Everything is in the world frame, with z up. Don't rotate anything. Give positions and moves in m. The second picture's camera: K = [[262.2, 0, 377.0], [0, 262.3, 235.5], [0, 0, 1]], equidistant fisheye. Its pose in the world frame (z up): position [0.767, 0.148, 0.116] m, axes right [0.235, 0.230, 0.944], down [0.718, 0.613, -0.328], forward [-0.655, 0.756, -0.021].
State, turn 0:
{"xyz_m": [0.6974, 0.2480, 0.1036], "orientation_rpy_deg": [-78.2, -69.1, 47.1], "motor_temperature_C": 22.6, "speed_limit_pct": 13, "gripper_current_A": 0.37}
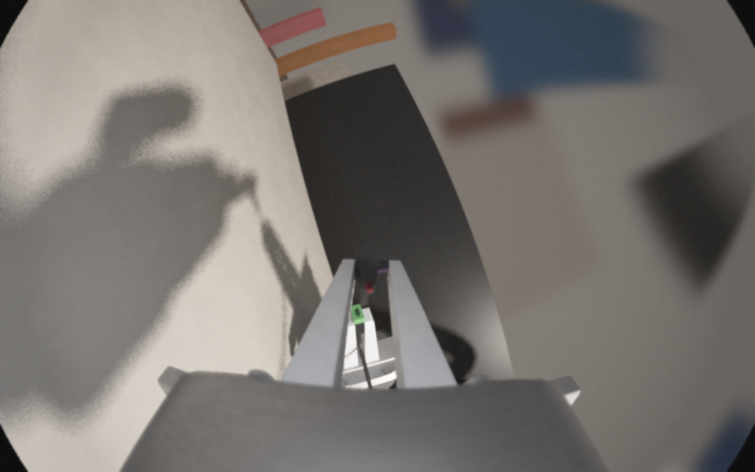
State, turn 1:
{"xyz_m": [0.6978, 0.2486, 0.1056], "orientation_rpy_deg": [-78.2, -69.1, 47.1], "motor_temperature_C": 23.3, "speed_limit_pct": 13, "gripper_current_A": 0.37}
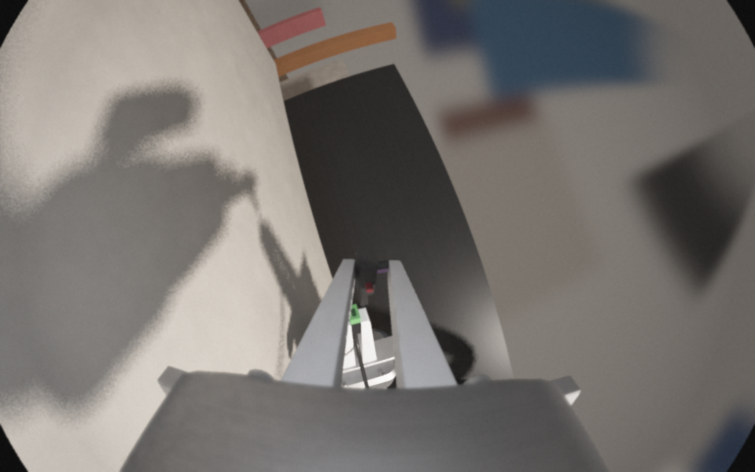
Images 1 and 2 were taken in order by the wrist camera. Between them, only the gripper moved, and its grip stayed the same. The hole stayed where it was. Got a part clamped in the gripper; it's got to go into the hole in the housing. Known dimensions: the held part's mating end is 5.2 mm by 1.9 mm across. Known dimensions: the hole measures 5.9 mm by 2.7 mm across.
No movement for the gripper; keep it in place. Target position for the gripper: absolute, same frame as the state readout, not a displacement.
[0.6978, 0.2486, 0.1056]
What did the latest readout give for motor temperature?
23.3 C
